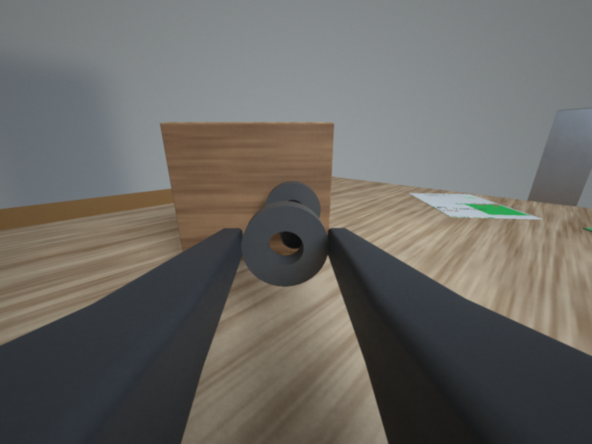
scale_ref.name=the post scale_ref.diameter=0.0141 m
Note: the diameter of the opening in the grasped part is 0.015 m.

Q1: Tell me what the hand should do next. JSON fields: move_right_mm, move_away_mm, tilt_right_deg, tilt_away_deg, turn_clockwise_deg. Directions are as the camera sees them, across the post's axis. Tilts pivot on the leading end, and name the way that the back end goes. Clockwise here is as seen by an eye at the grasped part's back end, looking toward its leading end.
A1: {"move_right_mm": 4.7, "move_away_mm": 0.2, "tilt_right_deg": -1, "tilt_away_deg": 2, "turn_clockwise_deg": 0}
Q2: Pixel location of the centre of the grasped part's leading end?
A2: [285, 240]
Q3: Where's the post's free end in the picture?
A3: [295, 236]
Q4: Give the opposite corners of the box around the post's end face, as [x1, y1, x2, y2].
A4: [282, 223, 308, 248]
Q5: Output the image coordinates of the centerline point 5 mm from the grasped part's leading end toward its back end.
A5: [285, 244]
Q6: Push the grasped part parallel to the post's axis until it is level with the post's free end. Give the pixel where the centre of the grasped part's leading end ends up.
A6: [285, 236]
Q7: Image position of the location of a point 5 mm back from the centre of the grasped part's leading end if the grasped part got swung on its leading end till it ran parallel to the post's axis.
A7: [285, 244]
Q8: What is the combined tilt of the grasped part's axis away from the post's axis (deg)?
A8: 2
